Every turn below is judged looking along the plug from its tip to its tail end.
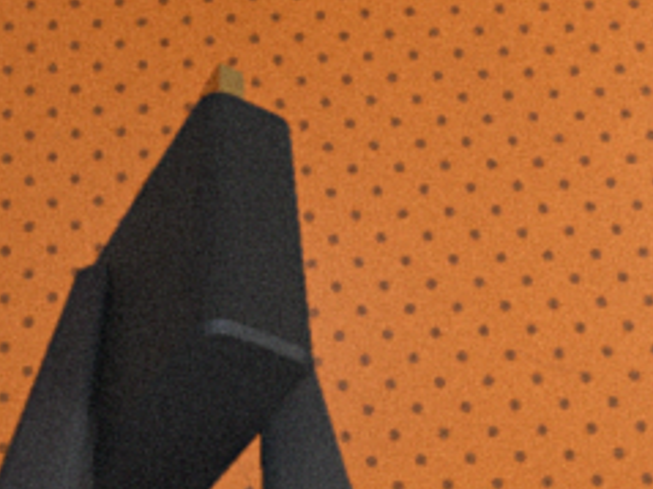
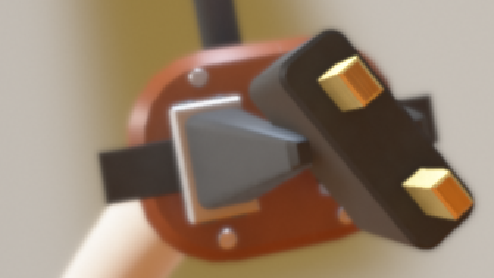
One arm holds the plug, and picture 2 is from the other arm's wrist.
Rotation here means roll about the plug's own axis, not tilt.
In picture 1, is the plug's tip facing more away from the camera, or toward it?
Away
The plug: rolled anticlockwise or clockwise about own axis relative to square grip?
Anticlockwise
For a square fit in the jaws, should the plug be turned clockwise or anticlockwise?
Clockwise
